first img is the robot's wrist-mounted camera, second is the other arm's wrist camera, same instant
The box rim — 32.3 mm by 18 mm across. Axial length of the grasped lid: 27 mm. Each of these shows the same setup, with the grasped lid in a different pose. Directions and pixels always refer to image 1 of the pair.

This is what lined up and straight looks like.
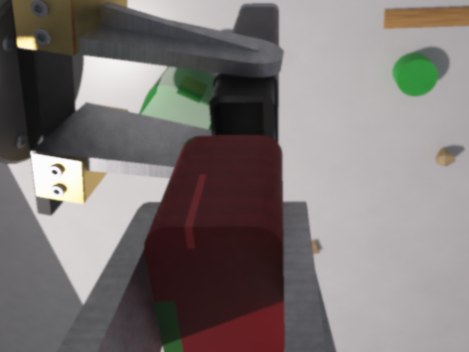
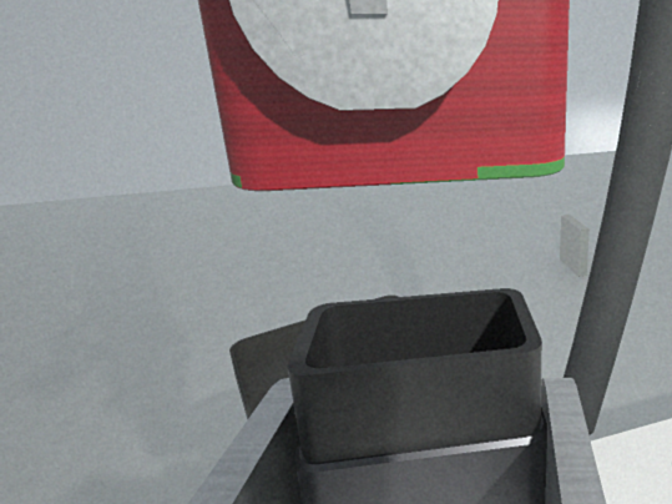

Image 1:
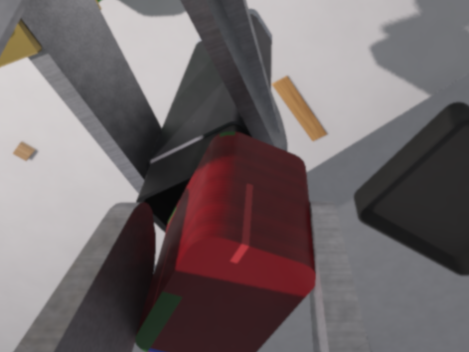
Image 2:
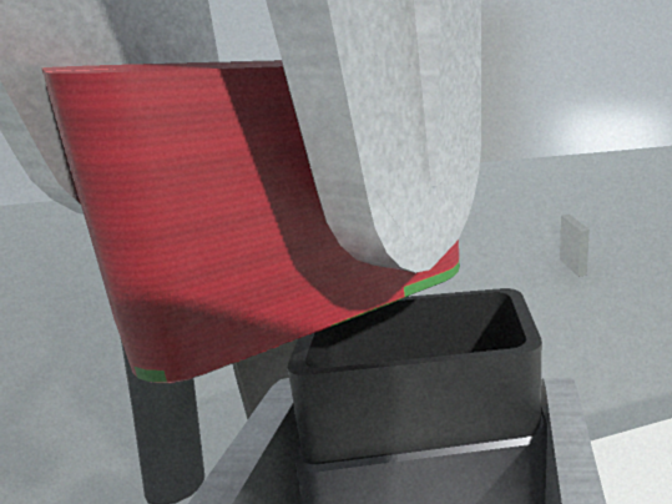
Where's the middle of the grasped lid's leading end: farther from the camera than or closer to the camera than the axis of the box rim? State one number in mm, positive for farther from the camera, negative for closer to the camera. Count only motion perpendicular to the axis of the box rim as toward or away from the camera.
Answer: -12
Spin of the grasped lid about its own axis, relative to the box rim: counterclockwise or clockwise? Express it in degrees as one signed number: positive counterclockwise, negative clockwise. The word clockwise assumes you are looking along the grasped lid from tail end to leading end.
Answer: 33
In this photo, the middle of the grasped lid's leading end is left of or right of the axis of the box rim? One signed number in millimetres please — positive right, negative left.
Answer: 8
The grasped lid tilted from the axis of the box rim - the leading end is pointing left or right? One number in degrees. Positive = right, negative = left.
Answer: 0
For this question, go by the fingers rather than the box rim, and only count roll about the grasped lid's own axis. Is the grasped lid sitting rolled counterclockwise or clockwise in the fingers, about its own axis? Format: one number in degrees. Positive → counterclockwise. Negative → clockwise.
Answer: -27

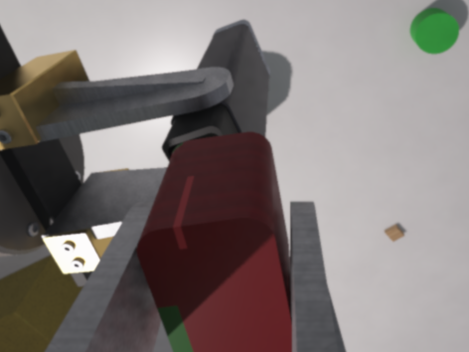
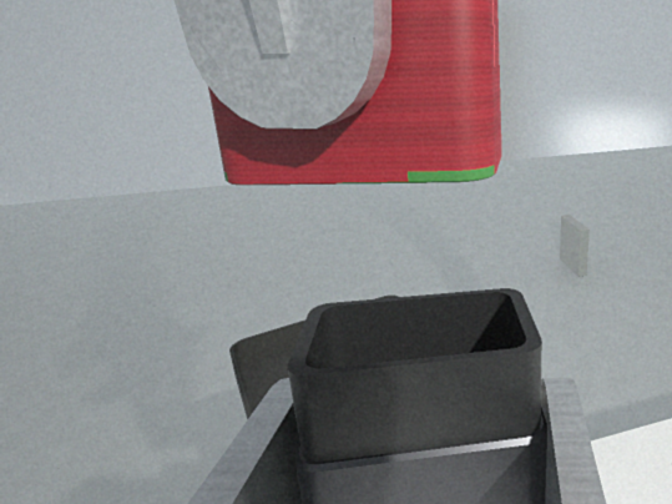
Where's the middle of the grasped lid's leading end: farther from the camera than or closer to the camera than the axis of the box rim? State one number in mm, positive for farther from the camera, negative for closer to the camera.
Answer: -11
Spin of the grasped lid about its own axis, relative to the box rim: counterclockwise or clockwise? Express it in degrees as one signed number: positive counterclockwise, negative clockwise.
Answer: -13
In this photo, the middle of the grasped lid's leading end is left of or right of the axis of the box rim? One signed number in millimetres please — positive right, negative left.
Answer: 7
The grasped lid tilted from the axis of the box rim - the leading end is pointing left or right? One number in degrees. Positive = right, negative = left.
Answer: -2
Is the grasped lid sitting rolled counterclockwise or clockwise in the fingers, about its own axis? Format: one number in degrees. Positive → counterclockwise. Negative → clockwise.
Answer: 8

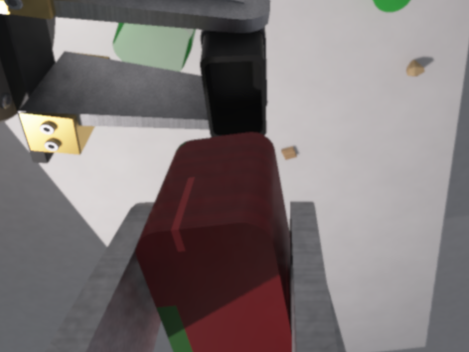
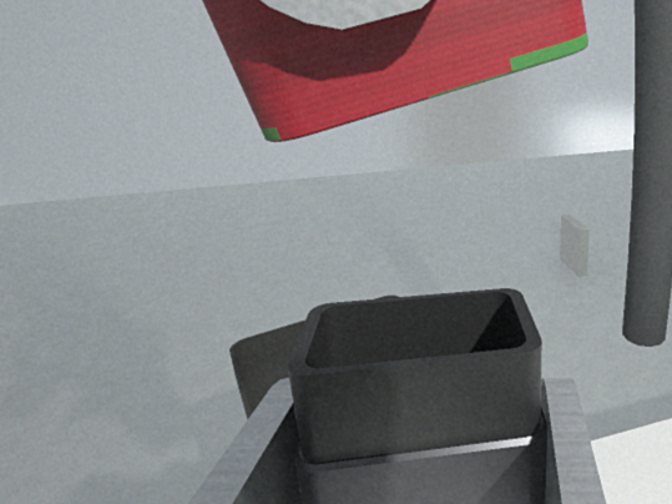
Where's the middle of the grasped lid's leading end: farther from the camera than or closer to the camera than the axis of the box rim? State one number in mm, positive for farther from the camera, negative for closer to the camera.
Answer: 3
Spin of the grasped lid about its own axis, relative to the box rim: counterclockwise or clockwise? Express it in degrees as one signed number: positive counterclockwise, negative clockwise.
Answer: 8
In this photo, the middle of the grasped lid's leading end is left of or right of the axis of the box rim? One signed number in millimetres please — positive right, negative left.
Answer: 1
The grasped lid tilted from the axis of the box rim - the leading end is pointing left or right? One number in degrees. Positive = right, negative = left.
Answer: 5
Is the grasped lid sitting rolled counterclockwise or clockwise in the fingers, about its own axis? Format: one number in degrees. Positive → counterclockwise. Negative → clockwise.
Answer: 8
